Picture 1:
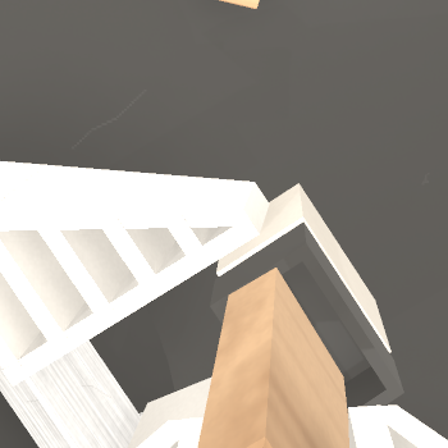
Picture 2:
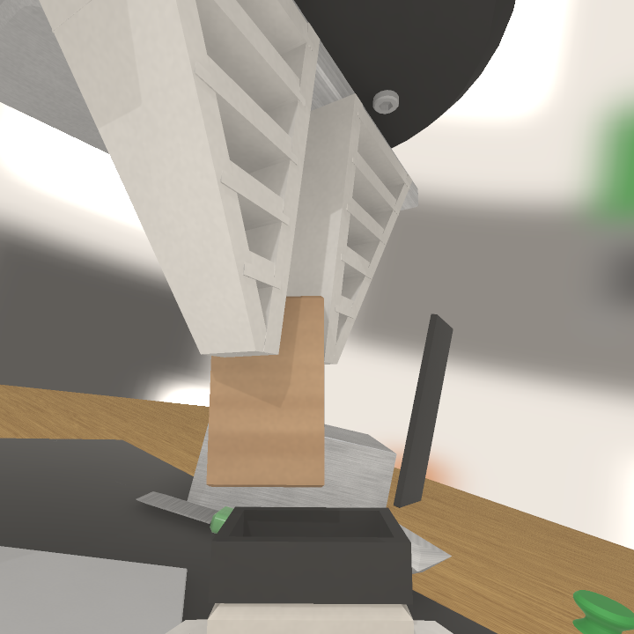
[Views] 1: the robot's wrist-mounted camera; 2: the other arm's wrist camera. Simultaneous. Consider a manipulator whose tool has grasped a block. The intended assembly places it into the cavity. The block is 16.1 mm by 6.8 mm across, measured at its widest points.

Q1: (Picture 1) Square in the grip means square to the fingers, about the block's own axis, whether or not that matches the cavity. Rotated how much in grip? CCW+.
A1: +29°
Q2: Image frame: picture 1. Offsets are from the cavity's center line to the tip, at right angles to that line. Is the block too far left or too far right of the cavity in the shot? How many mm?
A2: Left, 3 mm
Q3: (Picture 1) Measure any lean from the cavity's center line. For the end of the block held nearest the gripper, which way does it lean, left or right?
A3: left
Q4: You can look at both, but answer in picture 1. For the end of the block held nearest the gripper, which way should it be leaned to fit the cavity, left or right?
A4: right
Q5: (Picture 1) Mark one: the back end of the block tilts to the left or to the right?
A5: left
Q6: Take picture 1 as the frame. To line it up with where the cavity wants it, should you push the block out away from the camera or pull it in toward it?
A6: Push out
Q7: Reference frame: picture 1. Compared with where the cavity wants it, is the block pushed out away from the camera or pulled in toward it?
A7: Pulled in
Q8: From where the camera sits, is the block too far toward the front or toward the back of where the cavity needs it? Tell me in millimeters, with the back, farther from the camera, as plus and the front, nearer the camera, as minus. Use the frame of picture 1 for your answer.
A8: -6 mm
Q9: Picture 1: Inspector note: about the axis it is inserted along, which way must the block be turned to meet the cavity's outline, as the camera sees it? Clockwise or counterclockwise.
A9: counterclockwise
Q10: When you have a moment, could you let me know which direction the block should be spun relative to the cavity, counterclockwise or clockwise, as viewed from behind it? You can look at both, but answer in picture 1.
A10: Counterclockwise
